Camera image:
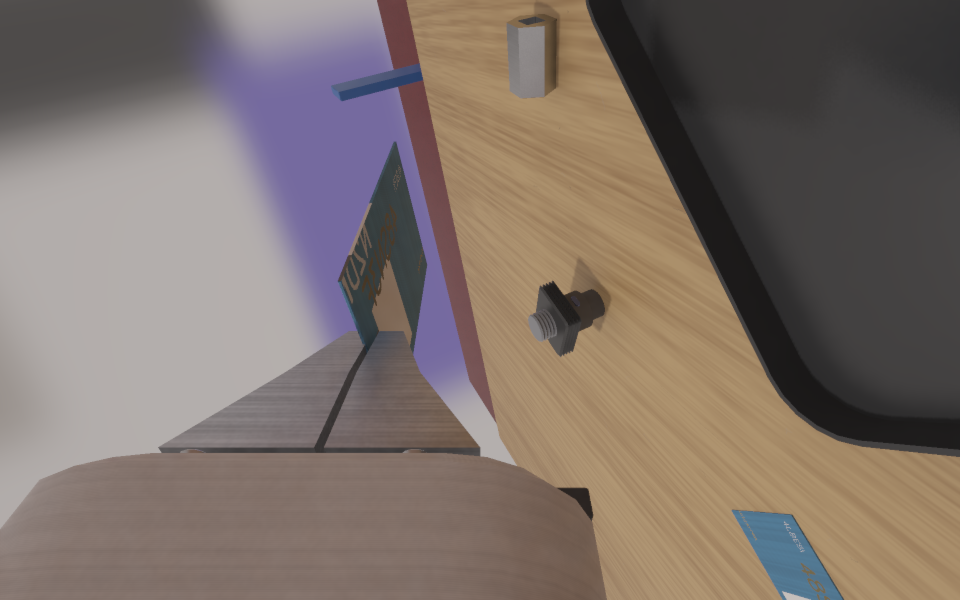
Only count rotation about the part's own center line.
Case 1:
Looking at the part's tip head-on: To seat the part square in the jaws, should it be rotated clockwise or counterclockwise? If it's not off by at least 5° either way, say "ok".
counterclockwise
